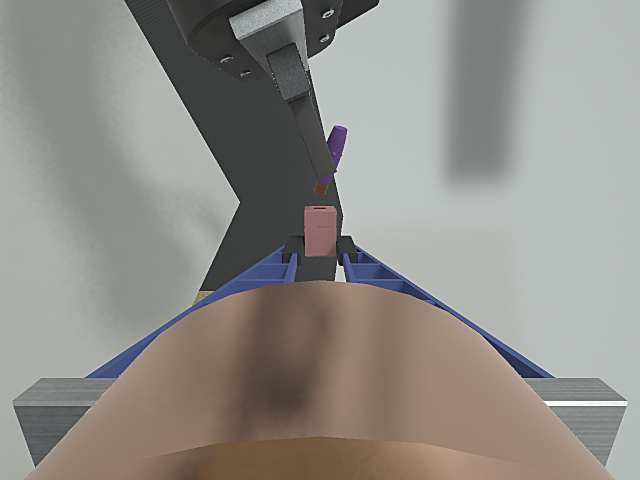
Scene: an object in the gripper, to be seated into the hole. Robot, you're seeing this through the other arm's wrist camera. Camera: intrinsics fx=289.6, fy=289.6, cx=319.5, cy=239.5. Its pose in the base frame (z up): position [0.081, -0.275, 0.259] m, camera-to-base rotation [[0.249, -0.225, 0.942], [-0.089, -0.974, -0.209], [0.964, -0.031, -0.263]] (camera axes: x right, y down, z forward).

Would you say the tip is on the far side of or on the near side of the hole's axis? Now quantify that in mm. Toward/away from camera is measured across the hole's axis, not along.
Hard to tell from this view: somewhere between 5.0 mm to the near side and 8.0 mm to the far side. A closer look or another angle would help.

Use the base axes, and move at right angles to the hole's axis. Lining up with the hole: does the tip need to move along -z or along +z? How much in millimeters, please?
1.1 mm +z

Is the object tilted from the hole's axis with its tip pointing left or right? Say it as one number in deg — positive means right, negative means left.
-15

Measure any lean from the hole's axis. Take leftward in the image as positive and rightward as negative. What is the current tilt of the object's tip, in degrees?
15°

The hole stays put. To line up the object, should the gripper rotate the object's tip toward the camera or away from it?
Rotate the tip 29° toward the camera.

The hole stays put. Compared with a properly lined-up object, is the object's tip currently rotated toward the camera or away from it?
The tip is rotated 29° away from the camera.

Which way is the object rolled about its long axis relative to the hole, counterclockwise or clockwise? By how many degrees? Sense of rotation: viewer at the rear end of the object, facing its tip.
Unclear from this view: probably between 2° clockwise and 37° counterclockwise. A closer look or another angle would help.

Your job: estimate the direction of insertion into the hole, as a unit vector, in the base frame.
[0.06, -0.99, -0.11]

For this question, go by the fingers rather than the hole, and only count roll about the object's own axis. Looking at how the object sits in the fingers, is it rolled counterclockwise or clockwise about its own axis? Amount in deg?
Unclear from this view: somewhere between 2° counterclockwise and 41° counterclockwise. I'd look again from closer, or from another side.

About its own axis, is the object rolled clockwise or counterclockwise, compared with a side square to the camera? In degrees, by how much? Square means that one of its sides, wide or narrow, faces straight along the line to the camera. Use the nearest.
Hard to tell from this view: probably between 9° counterclockwise and 47° counterclockwise. A closer look or another angle would help.
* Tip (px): x=319, y=193
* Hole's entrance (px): x=319, y=208
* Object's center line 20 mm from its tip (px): x=329, y=161
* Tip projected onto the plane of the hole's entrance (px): x=319, y=207
